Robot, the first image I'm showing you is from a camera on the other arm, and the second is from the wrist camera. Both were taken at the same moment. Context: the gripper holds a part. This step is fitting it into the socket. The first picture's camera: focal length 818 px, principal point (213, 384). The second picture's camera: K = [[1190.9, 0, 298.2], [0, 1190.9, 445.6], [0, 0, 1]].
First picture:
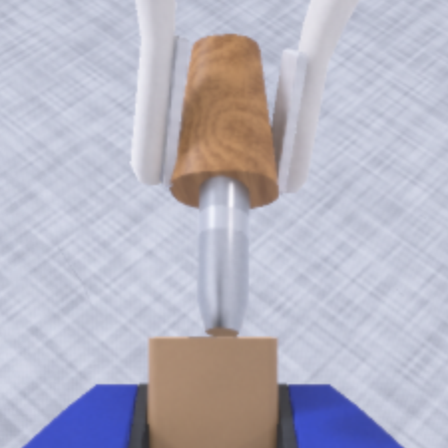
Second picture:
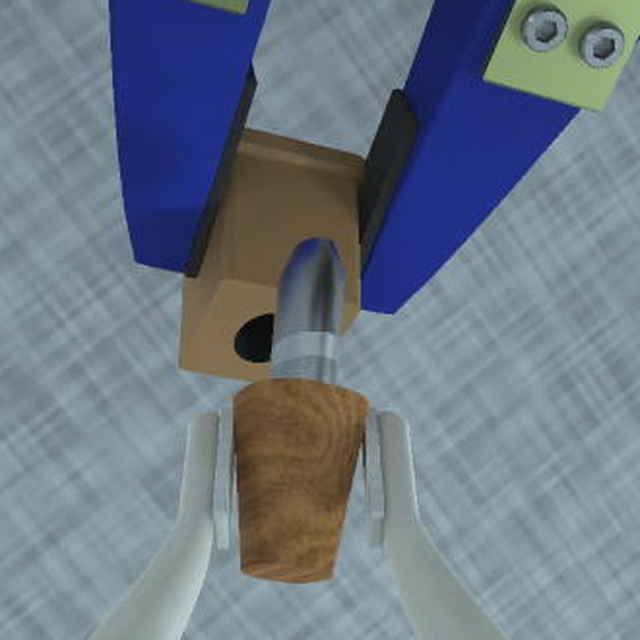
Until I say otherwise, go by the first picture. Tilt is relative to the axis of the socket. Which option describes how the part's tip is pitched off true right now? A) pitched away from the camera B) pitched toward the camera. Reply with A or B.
B
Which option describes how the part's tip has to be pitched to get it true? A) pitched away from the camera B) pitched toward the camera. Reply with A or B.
A
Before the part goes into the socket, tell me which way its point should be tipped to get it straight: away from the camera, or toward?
Away
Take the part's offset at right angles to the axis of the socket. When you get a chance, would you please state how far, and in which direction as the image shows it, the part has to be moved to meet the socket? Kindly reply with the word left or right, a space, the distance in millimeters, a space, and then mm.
left 1 mm
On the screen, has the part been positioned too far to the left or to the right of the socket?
It has been positioned too far to the right.
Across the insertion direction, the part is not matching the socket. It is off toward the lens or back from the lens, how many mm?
Toward the lens, 23 mm.
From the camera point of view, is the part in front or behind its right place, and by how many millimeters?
In front, 23 mm
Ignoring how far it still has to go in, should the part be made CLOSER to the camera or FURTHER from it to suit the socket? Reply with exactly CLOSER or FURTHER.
FURTHER
